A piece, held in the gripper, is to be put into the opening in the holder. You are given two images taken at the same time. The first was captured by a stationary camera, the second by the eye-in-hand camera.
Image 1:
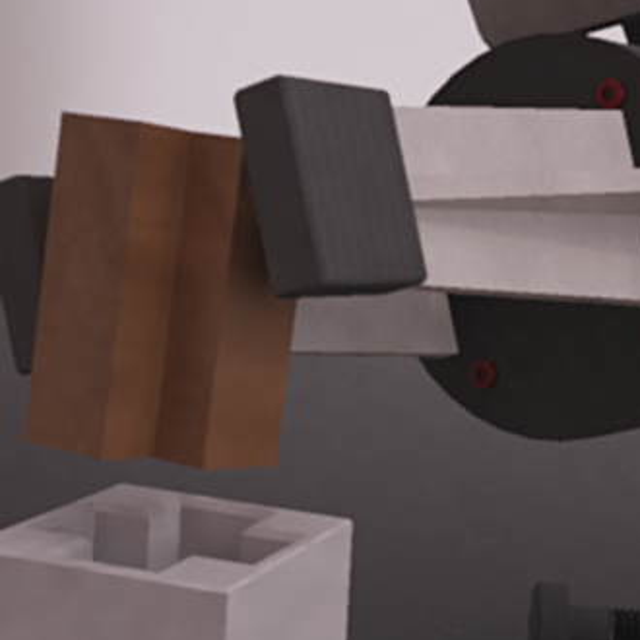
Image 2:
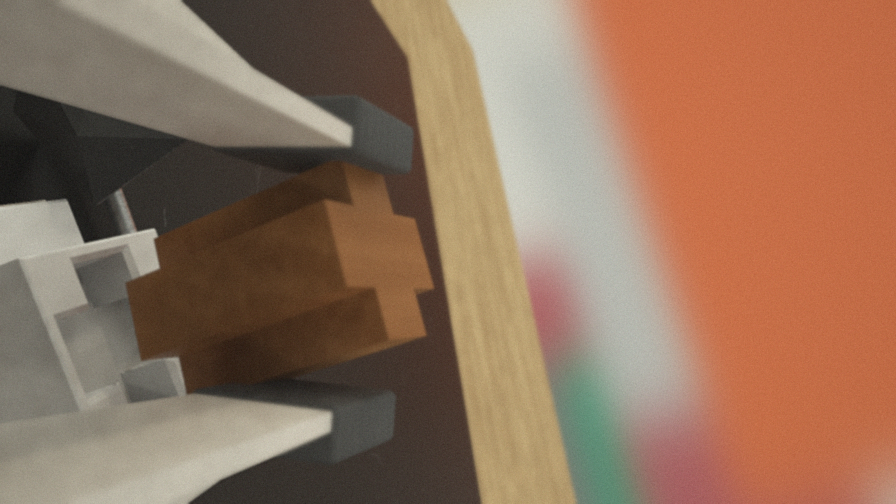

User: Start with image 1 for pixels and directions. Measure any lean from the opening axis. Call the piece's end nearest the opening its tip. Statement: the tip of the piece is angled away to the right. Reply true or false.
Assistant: false
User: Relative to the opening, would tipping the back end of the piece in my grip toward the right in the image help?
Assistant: No
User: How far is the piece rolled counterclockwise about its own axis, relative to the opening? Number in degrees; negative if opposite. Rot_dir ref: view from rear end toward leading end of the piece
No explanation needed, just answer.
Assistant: -15
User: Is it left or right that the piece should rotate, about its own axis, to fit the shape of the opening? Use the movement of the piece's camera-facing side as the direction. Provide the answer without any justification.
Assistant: Right
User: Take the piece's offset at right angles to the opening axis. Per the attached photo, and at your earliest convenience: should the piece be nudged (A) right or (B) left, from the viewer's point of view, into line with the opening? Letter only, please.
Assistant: A
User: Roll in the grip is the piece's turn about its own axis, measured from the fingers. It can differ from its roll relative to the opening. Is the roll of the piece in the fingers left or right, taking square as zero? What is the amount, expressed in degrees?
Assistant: Right, 1°
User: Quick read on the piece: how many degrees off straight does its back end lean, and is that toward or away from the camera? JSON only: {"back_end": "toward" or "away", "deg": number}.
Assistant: {"back_end": "away", "deg": 5}
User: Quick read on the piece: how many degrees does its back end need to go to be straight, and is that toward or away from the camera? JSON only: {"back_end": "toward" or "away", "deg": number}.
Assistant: {"back_end": "toward", "deg": 5}
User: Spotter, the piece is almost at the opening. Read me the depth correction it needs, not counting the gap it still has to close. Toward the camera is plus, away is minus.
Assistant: -1.4 mm
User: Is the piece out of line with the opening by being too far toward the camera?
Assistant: Yes
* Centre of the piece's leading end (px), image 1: (152, 445)
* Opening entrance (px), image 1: (168, 531)
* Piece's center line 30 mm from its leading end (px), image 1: (183, 191)
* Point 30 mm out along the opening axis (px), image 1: (176, 283)
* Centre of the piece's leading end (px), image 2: (197, 318)
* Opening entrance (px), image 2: (133, 333)
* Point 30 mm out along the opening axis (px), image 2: (289, 280)
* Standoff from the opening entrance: 0.0108 m
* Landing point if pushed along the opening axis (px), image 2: (144, 336)
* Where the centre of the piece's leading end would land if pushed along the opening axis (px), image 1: (150, 534)
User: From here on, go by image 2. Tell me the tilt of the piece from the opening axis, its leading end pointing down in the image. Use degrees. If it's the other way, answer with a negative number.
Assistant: 2
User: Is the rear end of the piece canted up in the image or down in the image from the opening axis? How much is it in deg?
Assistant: Up, 2°
